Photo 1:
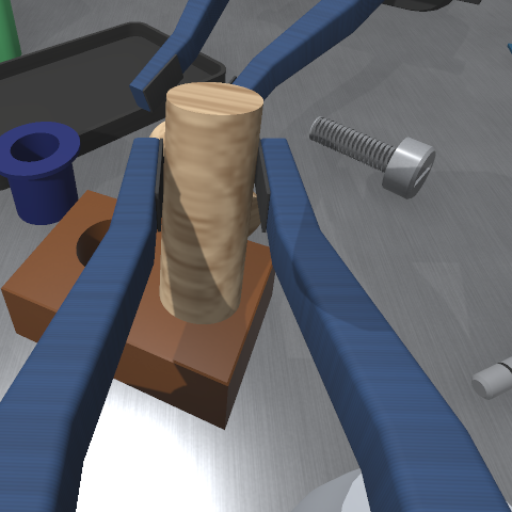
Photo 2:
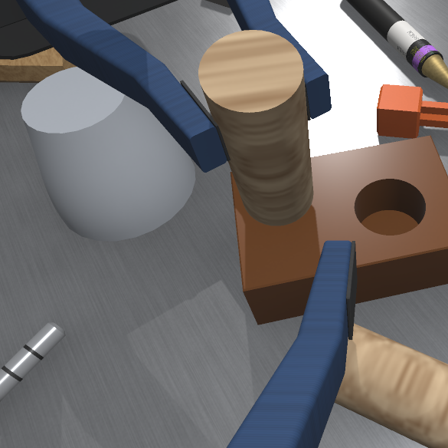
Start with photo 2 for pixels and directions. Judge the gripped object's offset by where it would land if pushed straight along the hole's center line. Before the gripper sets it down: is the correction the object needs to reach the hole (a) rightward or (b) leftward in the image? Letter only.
a
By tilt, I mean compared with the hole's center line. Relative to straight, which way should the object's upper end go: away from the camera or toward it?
Its upper end should go away from the camera.
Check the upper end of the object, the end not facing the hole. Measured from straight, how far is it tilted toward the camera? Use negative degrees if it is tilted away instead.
11.9°
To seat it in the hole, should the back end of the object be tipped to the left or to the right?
left
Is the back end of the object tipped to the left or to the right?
right
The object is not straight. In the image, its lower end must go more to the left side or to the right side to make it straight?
right
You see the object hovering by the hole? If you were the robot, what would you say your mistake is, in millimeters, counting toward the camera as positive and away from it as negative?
-6 mm
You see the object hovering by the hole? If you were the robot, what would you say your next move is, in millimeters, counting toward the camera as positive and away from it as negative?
+6 mm
